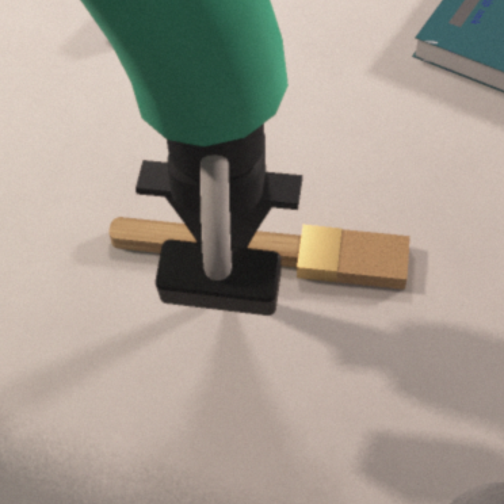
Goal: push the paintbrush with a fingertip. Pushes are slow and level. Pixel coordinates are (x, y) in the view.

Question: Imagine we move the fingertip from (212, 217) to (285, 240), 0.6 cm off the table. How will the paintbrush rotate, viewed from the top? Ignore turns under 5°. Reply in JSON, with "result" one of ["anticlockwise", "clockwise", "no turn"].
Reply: {"result": "no turn"}
